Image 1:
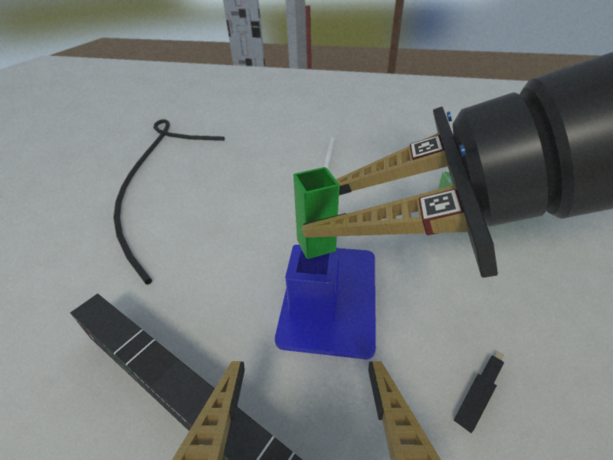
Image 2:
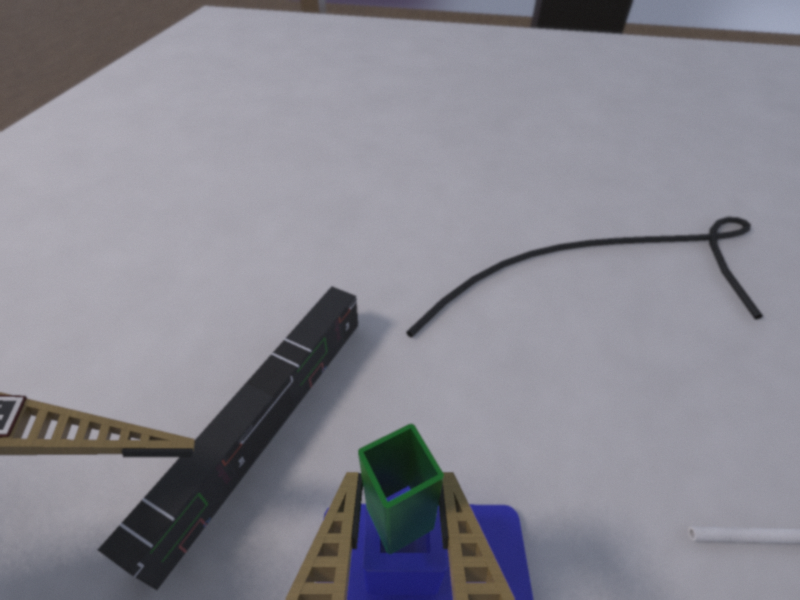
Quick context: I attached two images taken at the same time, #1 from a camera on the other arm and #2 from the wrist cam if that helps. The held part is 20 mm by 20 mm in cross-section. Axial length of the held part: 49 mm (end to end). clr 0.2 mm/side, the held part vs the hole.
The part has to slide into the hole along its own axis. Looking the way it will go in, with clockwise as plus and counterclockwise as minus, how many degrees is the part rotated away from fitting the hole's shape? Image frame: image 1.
-27.9°
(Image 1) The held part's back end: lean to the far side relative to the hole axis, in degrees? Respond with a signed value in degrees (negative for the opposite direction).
-1.4
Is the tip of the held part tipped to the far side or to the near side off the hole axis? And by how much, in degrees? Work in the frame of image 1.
1.4 degrees to the far side
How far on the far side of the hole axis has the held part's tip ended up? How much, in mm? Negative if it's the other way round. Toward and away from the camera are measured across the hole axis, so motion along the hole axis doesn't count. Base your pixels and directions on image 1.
-2.8
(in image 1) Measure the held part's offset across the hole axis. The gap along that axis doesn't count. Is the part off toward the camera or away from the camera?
toward the camera
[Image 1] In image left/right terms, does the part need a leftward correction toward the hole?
Yes
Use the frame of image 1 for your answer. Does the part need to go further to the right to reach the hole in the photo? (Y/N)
N
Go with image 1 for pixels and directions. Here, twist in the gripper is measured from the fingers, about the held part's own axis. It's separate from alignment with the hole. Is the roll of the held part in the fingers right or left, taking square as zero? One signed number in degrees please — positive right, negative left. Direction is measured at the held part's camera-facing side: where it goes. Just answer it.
27.9
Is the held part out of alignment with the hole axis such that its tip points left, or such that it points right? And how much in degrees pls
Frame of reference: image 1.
0.5 degrees left
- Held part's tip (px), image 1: [316, 244]
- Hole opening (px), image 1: [313, 262]
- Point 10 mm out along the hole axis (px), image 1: [313, 251]
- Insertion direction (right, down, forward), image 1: [0.03, 0.76, 0.65]
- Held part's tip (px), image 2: [400, 516]
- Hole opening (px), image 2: [405, 525]
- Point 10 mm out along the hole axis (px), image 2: [405, 517]
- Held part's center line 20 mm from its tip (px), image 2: [400, 497]
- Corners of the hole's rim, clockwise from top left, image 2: [381, 500], [428, 500], [430, 553], [379, 552]
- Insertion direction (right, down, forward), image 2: [-0.02, 0.69, 0.73]
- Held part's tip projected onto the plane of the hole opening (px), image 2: [399, 532]
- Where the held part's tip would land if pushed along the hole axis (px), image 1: [316, 265]
